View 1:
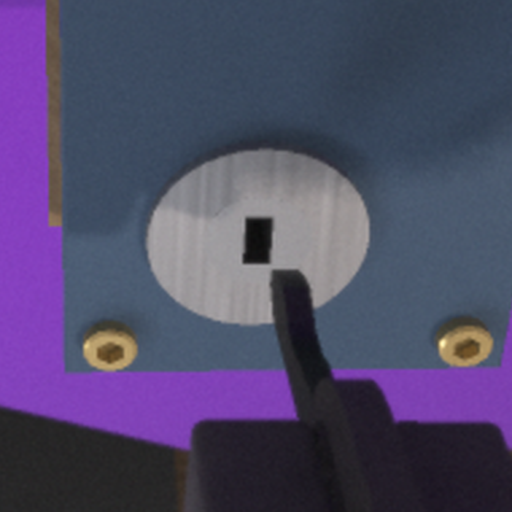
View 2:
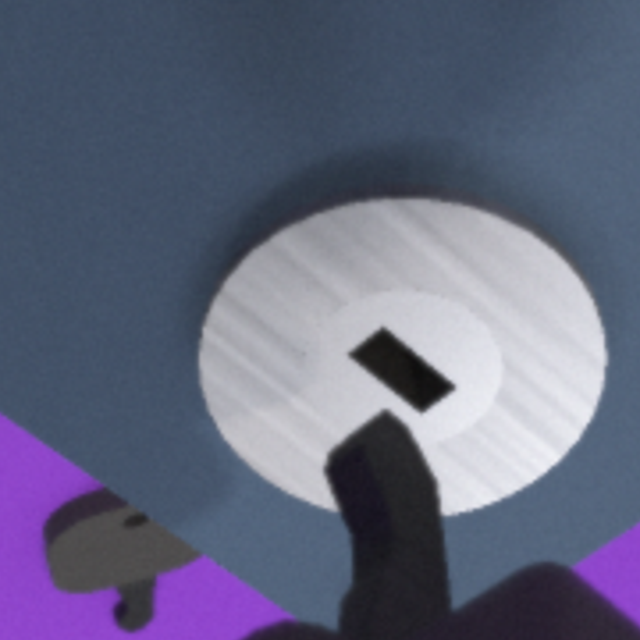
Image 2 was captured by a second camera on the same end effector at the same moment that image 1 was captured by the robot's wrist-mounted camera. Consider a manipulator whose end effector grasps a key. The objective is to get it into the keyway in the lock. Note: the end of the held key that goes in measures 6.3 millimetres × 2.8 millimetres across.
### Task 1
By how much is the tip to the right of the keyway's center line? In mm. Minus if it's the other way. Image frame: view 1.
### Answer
2
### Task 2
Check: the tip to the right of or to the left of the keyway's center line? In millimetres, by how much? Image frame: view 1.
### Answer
right, 2 mm
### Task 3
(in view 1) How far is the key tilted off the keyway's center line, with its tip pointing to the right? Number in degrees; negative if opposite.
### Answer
-1
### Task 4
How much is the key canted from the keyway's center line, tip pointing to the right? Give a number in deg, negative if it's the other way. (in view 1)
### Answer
-1
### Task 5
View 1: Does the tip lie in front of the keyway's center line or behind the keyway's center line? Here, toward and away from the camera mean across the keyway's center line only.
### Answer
in front
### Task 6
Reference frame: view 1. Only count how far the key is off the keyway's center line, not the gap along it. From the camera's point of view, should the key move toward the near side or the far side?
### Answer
Toward the far side.
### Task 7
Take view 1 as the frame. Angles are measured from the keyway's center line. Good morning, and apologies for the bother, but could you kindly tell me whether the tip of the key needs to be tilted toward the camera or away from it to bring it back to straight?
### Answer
Away
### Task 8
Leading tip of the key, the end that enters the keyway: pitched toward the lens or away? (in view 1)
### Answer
Toward the lens
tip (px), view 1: (283, 276)
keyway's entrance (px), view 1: (258, 240)
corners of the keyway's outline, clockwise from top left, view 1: (245, 217), (273, 216), (270, 263), (242, 263)
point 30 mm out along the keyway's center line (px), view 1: (308, 464)
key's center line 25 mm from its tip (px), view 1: (340, 485)
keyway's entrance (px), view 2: (402, 370)
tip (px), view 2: (378, 430)
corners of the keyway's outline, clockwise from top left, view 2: (346, 354), (383, 325), (458, 387), (421, 414)
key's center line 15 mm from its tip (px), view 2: (391, 631)
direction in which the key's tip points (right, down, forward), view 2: [-0.05, -0.58, 0.81]
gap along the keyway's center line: 9 mm
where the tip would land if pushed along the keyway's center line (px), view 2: (378, 330)
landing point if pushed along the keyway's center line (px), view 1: (269, 217)
